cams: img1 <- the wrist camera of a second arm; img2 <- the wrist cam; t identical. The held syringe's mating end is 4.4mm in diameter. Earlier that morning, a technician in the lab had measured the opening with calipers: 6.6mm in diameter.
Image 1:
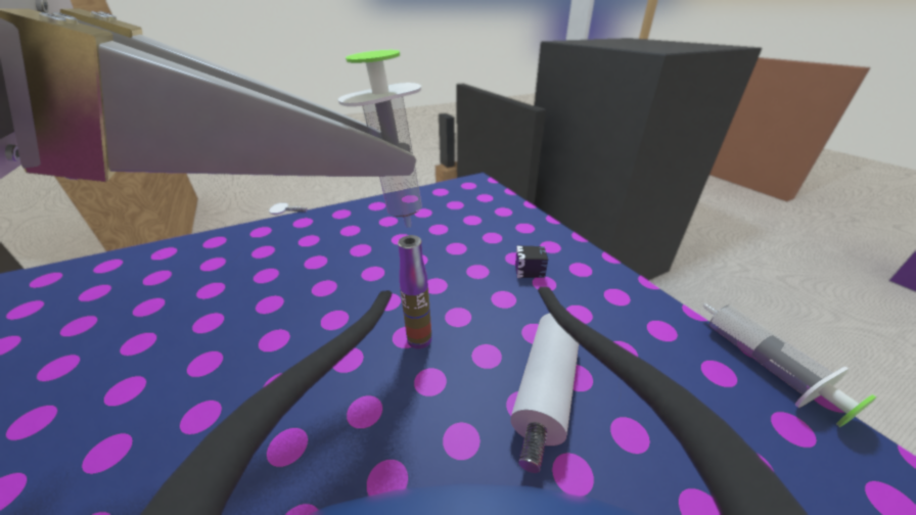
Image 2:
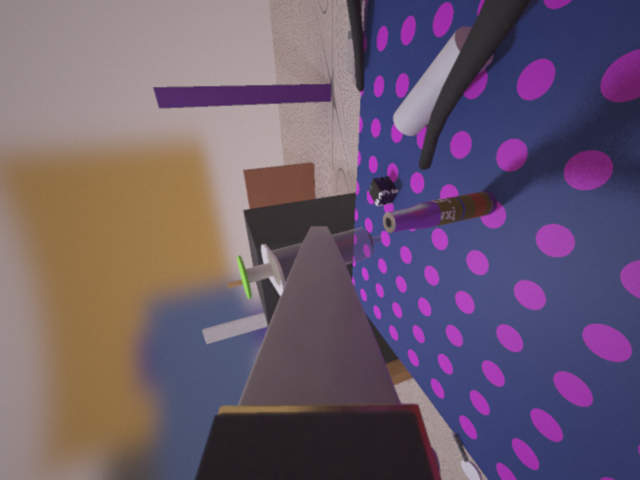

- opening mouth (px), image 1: (409, 241)
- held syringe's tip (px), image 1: (408, 225)
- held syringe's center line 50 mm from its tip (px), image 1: (390, 138)
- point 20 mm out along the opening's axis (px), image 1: (406, 207)
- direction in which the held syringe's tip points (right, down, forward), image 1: [0.08, 0.80, 0.59]
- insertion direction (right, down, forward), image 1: [0.00, 0.83, 0.56]
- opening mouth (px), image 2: (388, 222)
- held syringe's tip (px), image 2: (380, 238)
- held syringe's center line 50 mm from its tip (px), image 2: (307, 258)
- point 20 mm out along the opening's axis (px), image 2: (358, 228)
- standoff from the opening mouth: 1.9 mm
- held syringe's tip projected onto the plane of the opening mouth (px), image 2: (382, 237)
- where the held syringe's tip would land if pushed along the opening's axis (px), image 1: (408, 228)
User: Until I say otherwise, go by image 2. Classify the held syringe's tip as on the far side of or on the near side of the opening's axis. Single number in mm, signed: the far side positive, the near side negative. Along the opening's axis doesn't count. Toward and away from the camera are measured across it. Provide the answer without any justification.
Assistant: 10.1
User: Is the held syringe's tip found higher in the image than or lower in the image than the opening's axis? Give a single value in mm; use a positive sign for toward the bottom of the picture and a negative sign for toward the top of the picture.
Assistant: 8.2
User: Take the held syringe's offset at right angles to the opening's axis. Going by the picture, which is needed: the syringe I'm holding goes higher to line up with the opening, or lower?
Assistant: higher
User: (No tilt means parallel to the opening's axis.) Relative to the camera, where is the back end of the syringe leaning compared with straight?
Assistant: Toward the camera
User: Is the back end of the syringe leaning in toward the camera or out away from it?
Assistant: toward
